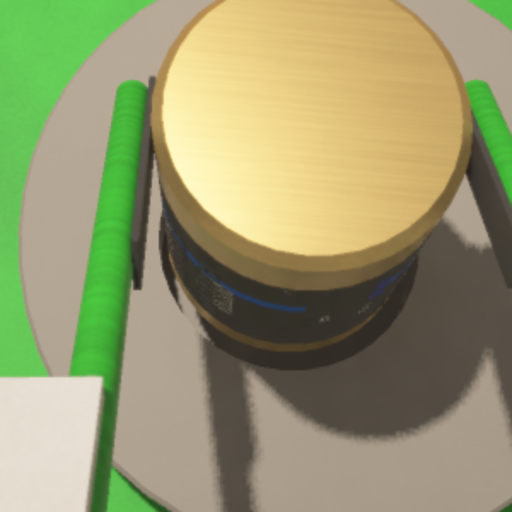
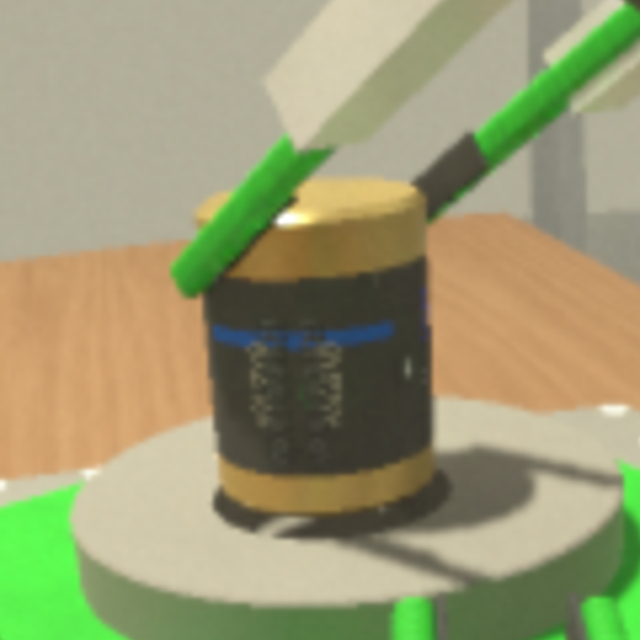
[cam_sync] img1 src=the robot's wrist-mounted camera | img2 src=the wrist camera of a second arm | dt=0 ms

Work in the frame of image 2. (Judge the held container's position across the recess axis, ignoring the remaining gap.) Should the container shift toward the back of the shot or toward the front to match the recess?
Toward the back
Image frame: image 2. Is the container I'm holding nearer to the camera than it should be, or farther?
It's nearer than it should be.
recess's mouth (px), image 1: (289, 234)
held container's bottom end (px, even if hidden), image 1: (285, 231)
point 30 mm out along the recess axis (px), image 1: (299, 191)
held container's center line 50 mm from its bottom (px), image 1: (303, 150)
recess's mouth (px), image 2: (331, 491)
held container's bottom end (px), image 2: (328, 478)
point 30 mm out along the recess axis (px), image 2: (323, 373)
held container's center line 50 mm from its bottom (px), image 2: (314, 276)
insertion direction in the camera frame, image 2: [0.04, 0.92, 0.40]
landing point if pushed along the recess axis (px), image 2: (329, 493)
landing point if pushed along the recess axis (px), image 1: (284, 236)
